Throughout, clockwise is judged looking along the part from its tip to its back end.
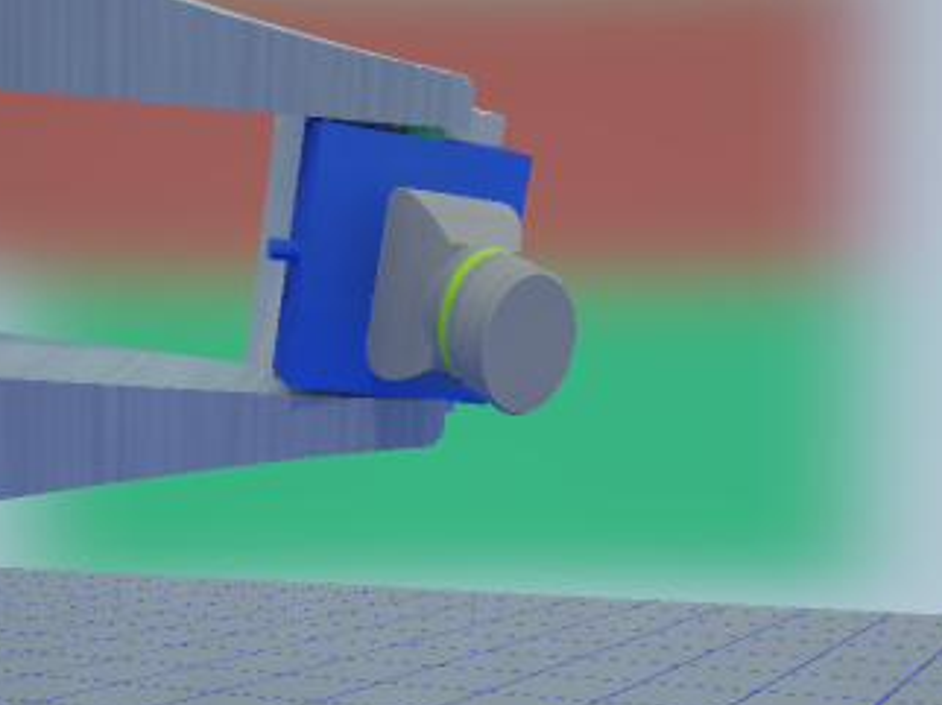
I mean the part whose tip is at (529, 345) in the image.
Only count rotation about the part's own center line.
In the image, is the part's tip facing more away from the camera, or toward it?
Toward

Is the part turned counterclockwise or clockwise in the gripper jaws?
Clockwise
